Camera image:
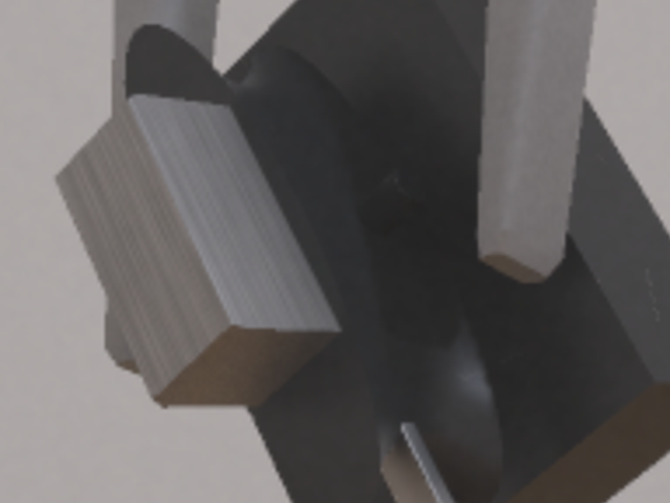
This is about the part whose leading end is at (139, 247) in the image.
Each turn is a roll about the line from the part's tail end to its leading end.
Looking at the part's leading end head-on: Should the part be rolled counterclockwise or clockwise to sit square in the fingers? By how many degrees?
clockwise, 23°
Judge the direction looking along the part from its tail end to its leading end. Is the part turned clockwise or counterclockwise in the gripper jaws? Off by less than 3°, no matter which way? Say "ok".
clockwise
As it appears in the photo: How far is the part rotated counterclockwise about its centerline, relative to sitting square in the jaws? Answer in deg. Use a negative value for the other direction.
+23
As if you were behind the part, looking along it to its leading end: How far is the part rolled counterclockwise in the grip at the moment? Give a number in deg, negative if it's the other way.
-23
